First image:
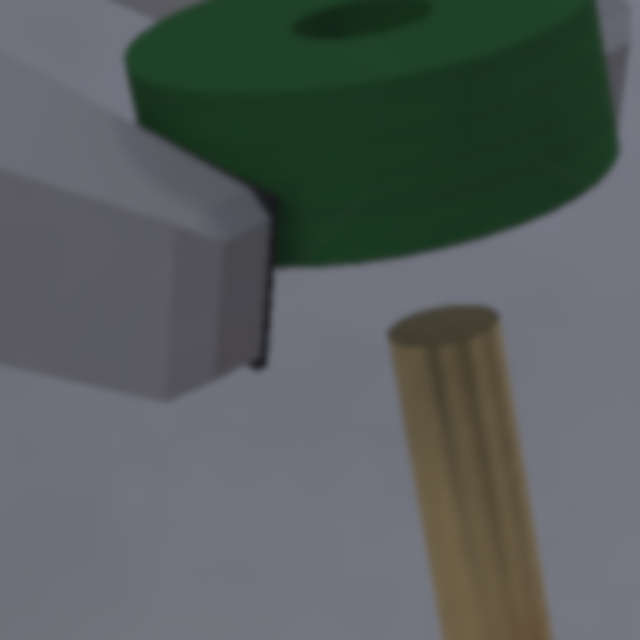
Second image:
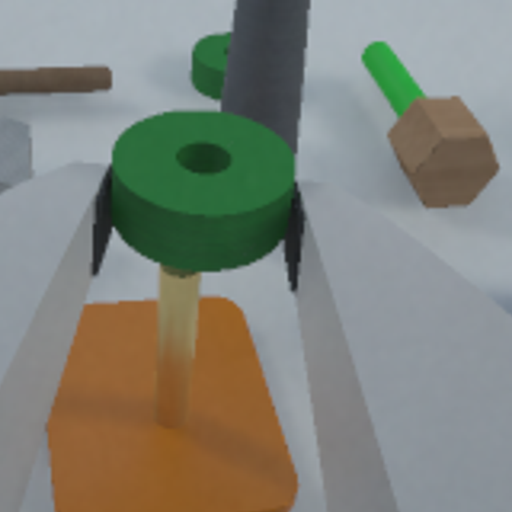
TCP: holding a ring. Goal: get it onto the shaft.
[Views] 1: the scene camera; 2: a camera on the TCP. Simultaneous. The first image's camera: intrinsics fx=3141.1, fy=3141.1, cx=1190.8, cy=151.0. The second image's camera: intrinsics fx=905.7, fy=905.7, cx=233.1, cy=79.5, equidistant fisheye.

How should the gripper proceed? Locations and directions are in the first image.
Shift the ring 2 mm right and 2 mm farther from the camera. Then slide it straight on.
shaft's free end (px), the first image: (443, 325)
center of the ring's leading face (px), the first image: (393, 185)
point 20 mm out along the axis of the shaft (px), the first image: (391, 26)
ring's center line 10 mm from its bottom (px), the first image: (364, 31)
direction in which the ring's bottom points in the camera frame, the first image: [0.09, 0.94, 0.33]
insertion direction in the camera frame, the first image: [0.08, 0.94, 0.33]
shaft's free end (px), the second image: (180, 263)
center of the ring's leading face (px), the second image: (199, 214)
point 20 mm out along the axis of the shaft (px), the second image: (187, 164)
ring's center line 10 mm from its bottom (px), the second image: (203, 162)
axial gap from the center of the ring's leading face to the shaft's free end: 10 mm
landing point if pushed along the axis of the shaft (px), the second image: (195, 264)
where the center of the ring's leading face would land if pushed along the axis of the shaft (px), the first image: (420, 340)
